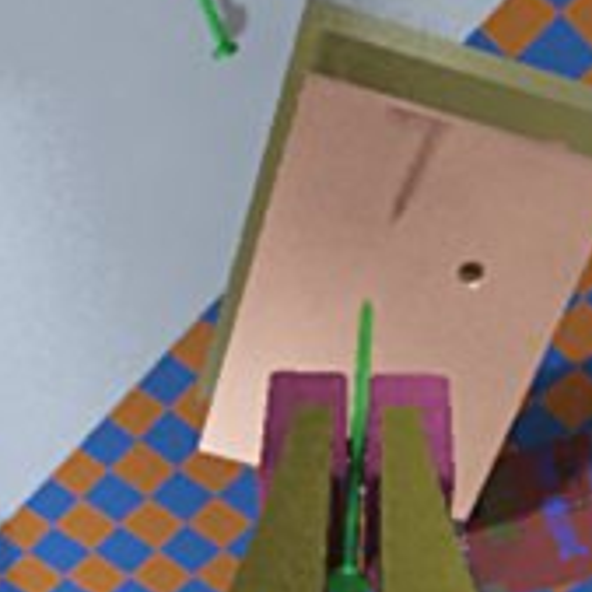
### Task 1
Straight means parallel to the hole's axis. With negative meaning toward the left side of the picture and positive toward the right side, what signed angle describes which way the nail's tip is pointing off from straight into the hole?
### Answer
+2.5°
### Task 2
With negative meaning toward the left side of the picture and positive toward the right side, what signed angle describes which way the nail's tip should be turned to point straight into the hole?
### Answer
-2.5°
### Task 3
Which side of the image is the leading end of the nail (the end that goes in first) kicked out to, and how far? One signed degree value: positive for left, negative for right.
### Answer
-2.5°
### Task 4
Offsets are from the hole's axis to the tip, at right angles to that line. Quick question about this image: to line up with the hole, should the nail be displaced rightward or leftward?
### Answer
It should be displaced rightward.
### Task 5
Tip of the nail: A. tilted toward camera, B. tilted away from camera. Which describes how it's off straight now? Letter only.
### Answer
A
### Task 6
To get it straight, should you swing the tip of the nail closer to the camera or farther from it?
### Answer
farther
